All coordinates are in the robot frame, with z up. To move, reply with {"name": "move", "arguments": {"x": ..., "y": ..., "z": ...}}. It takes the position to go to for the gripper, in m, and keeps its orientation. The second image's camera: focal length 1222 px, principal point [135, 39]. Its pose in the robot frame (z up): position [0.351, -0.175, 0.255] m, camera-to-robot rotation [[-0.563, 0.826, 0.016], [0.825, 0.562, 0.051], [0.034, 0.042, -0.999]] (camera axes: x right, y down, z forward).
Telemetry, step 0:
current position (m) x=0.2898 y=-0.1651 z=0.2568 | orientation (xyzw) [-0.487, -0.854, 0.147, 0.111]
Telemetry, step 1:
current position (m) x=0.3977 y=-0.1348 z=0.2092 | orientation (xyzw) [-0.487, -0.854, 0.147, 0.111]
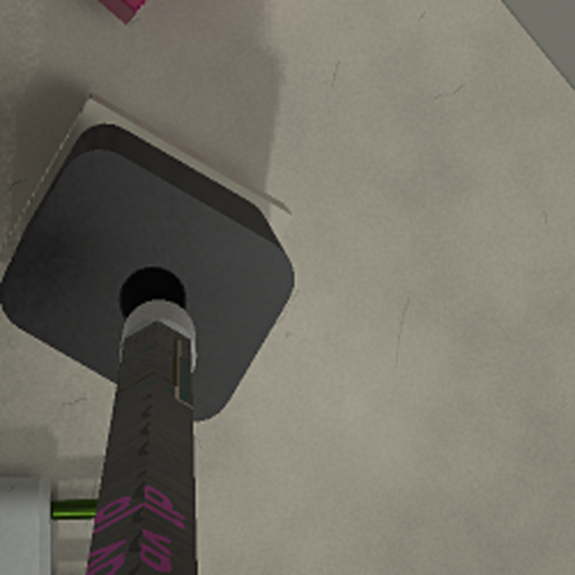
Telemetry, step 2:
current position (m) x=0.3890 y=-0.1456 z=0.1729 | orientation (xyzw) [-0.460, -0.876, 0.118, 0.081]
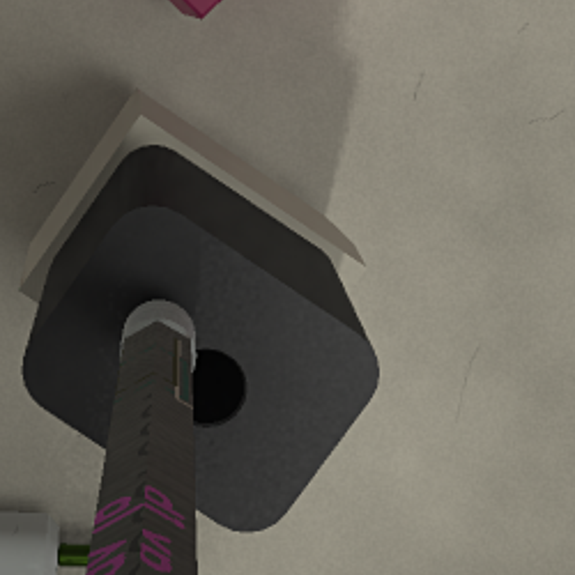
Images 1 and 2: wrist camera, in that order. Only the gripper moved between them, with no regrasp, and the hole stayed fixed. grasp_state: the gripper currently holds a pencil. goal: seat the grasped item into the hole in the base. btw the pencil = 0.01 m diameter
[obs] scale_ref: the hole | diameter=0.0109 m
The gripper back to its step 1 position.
{"name": "move", "arguments": {"x": 0.3977, "y": -0.1348, "z": 0.2092}}
